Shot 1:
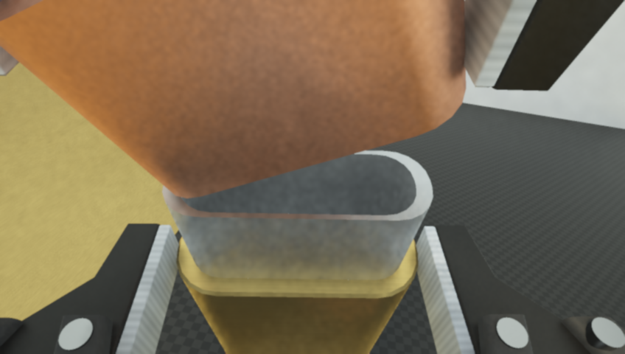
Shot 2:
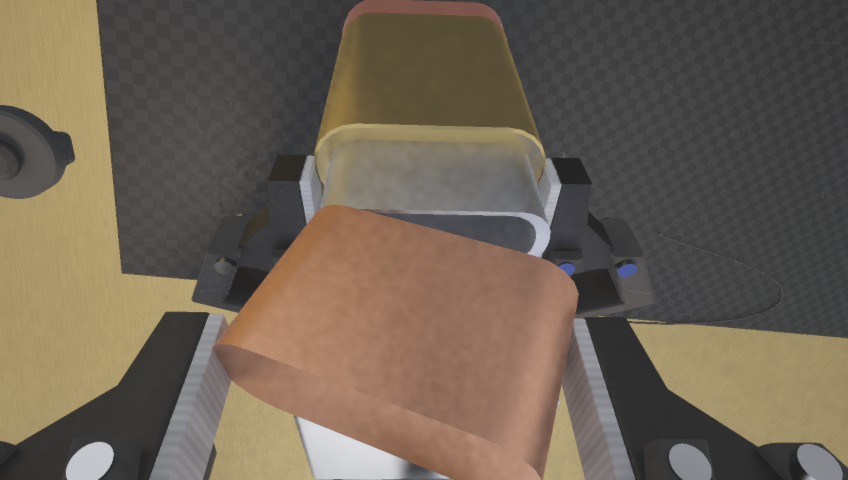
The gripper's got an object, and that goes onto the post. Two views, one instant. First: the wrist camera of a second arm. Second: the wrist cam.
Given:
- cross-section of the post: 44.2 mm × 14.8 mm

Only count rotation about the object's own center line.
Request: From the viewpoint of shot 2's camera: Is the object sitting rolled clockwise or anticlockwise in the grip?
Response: anticlockwise
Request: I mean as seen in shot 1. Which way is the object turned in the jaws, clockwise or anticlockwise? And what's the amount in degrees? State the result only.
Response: anticlockwise, 3°
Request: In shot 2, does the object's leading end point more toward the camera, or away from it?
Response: away
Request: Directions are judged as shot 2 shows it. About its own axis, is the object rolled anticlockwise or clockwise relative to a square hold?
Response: anticlockwise
